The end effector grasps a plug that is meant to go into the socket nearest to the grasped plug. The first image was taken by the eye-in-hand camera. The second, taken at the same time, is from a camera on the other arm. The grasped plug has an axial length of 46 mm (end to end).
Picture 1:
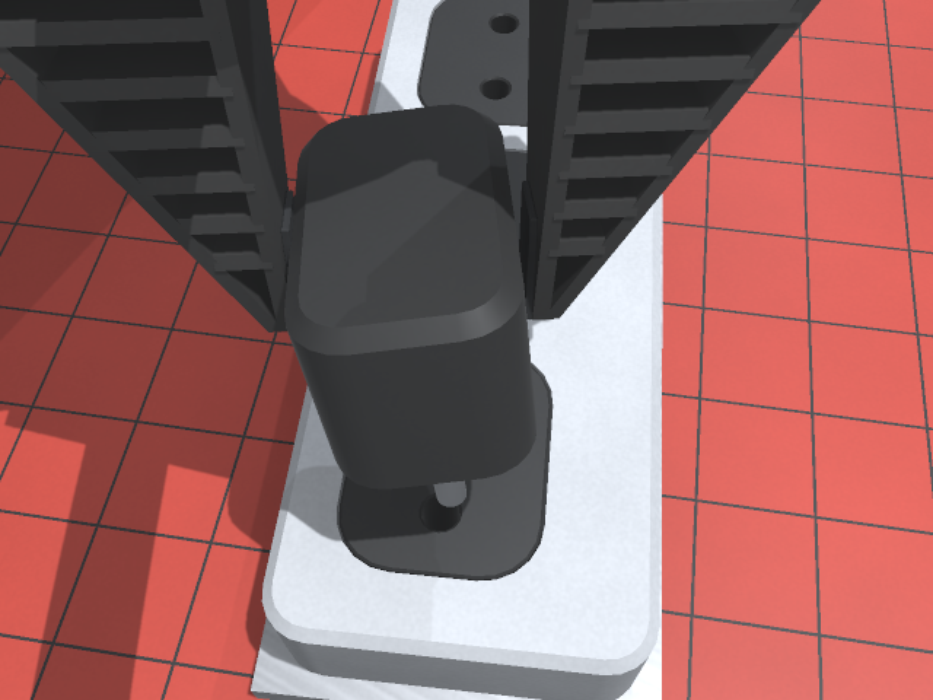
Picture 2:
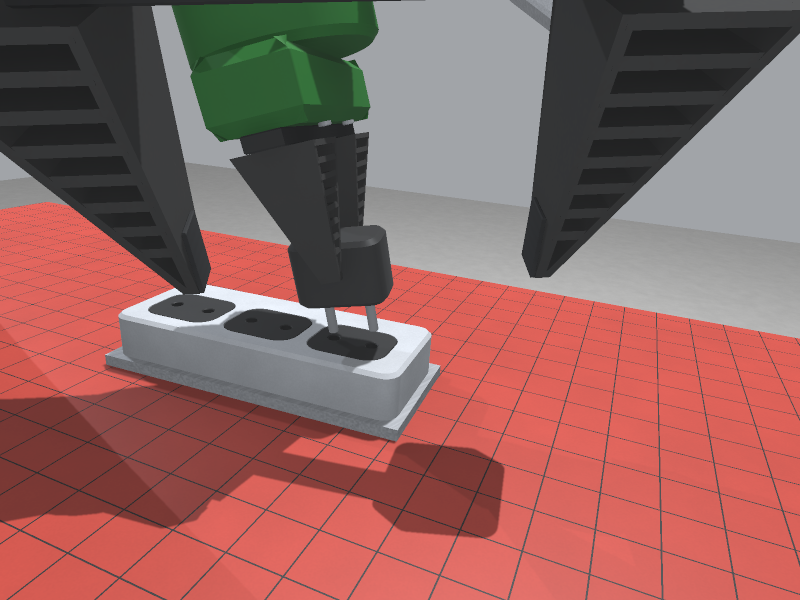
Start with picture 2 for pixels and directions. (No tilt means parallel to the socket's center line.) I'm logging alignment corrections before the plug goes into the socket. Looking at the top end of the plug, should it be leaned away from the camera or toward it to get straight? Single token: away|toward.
away
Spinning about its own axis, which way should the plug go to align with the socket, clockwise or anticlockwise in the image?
It should go clockwise.
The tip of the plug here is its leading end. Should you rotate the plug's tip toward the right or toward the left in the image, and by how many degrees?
Toward the left, 11°
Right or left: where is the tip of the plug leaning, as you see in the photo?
right
